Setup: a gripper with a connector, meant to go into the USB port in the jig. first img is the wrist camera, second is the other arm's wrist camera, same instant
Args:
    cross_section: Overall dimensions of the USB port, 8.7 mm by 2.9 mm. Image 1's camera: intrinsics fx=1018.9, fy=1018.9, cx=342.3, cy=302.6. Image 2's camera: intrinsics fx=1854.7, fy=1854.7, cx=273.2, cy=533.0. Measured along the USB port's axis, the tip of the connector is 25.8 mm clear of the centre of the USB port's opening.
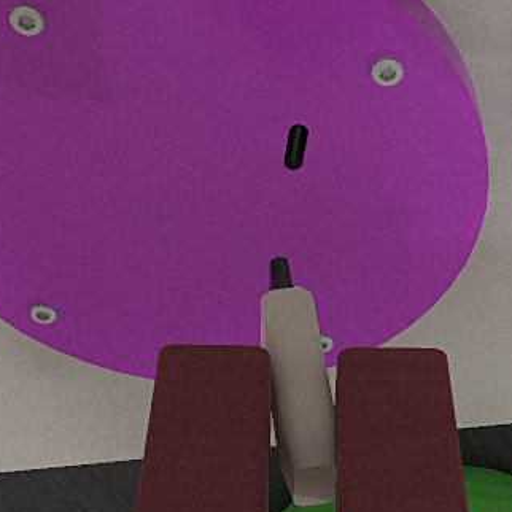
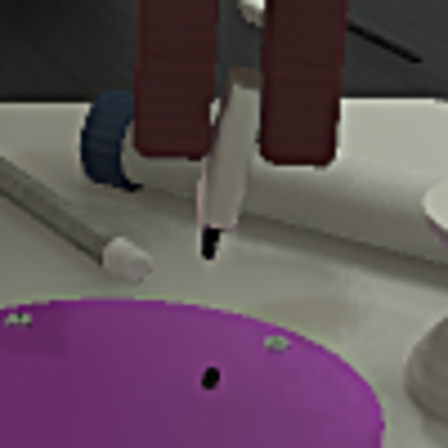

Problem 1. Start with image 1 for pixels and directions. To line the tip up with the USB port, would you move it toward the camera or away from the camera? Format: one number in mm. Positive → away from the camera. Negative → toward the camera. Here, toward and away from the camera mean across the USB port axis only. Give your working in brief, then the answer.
Image 1: tip at (278, 275), USB port at (295, 147)
Image 2: tip at (207, 248), USB port at (211, 378)
Let g be the gap along the axis, d the offset away from image 1's camera, and s the offset to the right in image 1
s ≈ -1.8 mm
In image 1 it looks 17.1 mm out along the axis: 0.62 g + 0.79 d + 0.01 s = 17.1
In image 2 it looks 22.5 mm out along the axis: 0.9 g - 0.44 d + 0.01 s = 22.5
Solving: g = 25.7 mm, d = 1.5 mm
Answer: -1.5
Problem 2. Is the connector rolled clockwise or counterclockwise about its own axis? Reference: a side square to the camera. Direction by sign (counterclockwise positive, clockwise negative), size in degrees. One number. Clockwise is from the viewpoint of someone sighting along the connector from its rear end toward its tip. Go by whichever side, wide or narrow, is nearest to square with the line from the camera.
-7
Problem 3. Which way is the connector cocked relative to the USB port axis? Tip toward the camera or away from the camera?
Toward
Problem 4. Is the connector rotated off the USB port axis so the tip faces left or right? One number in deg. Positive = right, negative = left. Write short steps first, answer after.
Tip at (278, 275)
30 mm back along its center line: (312, 472)
If it were straight, that would be at (270, 462)
The difference has a component of 42.5 px right
At about 8.7 px/mm, that's 42.5 / 8.7 = 4.9 mm
Its rear end leans asin(4.9 / 30) = 9° that way, so its tip points left
Answer: -9
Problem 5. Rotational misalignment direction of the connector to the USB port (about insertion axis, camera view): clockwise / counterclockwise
counterclockwise
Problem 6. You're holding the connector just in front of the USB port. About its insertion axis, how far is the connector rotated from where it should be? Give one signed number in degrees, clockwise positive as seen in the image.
-7°
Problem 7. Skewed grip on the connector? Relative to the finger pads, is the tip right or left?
Left
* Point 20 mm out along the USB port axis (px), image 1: (293, 238)
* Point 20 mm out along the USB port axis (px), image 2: (216, 276)
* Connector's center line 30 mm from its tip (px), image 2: (245, 88)
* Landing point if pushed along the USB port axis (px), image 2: (201, 381)
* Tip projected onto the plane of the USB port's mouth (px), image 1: (283, 154)
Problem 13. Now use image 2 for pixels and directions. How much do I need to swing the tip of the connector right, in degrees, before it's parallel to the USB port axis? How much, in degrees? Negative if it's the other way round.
9
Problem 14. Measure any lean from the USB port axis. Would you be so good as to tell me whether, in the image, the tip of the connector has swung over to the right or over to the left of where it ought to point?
It has swung 9° over to the left.
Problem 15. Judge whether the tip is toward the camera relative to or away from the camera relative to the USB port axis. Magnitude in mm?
Toward, 1.5 mm
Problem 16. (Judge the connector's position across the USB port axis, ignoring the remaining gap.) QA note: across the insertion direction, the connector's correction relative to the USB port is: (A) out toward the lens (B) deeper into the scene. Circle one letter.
B
